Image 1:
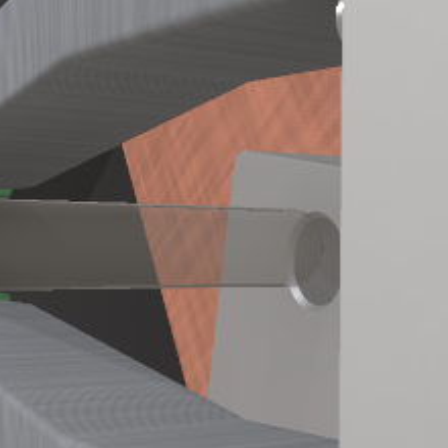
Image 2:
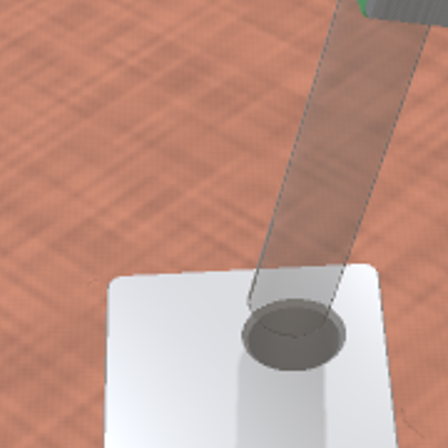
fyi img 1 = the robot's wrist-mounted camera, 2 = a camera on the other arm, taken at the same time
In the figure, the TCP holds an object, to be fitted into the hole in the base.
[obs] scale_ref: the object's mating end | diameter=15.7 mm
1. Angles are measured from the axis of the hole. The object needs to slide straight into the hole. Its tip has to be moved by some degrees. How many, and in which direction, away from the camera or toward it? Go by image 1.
15 degrees, toward the camera.

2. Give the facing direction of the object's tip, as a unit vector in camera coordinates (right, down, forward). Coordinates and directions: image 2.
[-0.20, 0.60, 0.77]

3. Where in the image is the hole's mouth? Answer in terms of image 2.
(293,334)

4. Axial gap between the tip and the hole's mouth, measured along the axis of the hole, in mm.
3.8 mm

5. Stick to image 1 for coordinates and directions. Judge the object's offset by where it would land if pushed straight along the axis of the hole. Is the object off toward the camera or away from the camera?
away from the camera

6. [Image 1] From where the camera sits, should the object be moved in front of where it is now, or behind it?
in front

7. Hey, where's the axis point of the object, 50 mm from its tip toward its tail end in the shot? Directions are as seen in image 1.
(91,245)

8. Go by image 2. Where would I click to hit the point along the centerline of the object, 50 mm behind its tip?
(359,88)

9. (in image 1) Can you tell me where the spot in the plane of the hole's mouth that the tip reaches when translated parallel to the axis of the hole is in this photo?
(311,248)

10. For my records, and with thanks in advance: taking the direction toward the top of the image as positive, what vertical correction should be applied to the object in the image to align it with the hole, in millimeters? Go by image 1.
-2.6 mm

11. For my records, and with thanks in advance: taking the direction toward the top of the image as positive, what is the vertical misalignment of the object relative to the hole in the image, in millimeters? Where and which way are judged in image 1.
+2.6 mm

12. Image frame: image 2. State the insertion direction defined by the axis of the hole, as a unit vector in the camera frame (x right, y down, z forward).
[0.06, 0.60, 0.80]

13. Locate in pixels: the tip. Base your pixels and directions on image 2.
(286,311)

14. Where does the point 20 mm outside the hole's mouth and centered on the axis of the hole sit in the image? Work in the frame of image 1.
(222,258)

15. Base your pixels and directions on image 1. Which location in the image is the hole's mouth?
(313,261)

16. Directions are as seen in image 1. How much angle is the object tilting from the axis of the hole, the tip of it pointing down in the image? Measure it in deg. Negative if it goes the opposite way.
-1

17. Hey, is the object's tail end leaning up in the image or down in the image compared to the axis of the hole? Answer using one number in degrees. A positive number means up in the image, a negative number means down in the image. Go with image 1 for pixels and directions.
-1

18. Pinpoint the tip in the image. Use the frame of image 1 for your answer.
(294,247)

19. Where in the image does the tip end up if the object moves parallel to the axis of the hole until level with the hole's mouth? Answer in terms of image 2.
(286,325)

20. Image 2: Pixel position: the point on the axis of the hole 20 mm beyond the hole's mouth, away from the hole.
(293,253)
